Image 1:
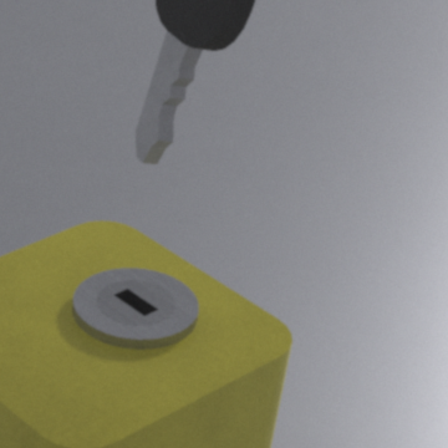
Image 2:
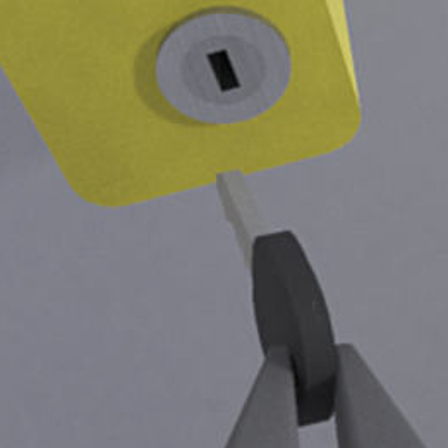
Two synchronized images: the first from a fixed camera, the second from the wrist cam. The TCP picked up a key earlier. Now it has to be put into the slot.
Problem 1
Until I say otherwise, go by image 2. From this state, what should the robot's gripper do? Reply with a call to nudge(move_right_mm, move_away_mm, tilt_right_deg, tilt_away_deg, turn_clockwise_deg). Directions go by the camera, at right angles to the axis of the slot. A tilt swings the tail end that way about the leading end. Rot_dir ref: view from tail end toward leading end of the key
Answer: nudge(0.2, 0.7, -15, 2, -18)
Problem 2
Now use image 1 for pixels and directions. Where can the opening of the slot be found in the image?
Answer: [135, 302]
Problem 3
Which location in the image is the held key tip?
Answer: [146, 160]
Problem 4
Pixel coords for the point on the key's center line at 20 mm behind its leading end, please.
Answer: [188, 30]
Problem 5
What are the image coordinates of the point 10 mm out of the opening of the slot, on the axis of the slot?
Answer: [141, 249]
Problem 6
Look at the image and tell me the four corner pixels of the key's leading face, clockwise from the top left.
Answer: [136, 157], [151, 158], [157, 164], [142, 163]
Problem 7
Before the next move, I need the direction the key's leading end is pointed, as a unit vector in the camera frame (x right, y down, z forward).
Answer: [-0.25, 0.80, 0.55]
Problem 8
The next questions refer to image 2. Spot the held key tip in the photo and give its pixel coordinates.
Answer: [225, 177]
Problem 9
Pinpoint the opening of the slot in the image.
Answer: [223, 70]
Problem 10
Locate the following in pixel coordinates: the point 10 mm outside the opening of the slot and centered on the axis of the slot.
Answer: [224, 111]
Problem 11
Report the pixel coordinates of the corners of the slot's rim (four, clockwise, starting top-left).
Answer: [205, 54], [225, 48], [241, 86], [221, 92]
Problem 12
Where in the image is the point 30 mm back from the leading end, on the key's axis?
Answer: [293, 332]
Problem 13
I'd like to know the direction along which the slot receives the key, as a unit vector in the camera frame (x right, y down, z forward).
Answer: [-0.02, -0.71, 0.70]
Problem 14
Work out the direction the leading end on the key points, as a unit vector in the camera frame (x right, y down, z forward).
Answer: [-0.26, -0.66, 0.70]
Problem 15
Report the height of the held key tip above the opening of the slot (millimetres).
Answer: 25.3 mm
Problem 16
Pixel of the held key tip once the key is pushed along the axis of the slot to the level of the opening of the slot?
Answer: [221, 67]
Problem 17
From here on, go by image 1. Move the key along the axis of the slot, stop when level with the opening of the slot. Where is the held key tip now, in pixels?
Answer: [132, 300]
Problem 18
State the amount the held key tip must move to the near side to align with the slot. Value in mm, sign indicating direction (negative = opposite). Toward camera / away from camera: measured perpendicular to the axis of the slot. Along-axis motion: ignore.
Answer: 0.5
